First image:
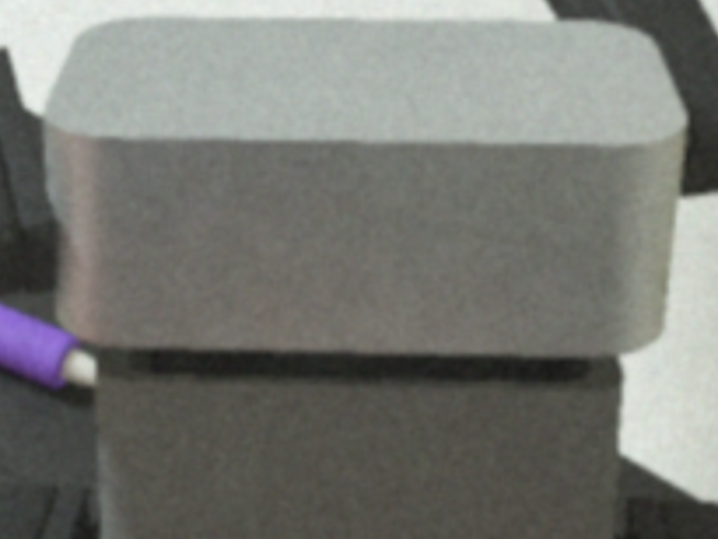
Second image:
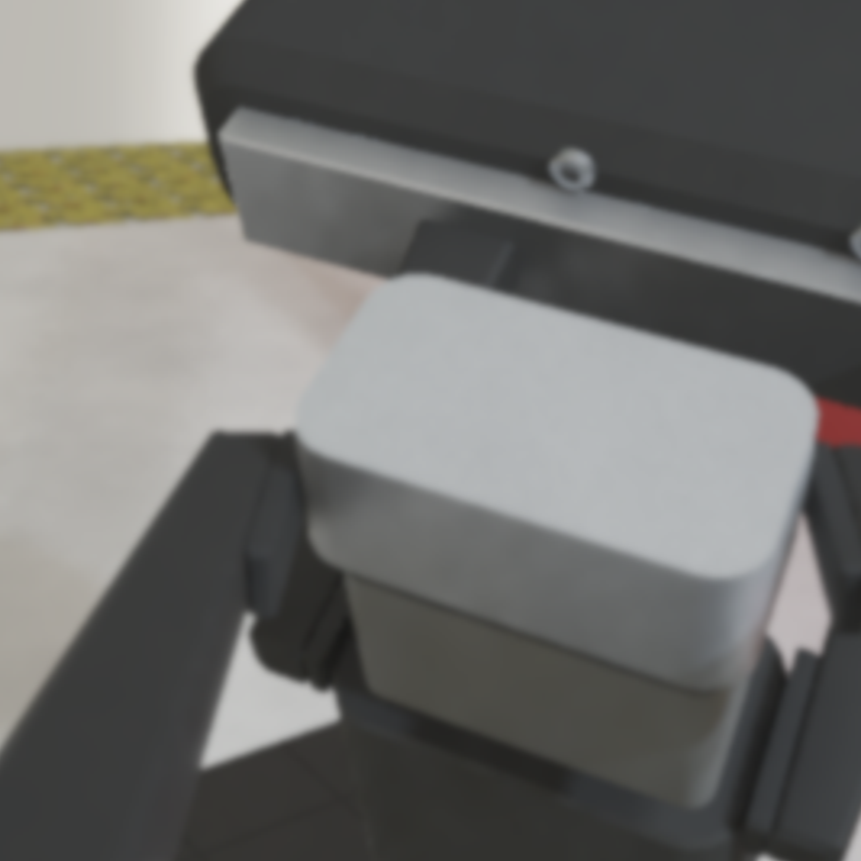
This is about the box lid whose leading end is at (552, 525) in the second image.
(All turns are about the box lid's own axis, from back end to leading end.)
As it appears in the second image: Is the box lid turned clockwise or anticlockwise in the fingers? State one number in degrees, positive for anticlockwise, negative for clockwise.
-20
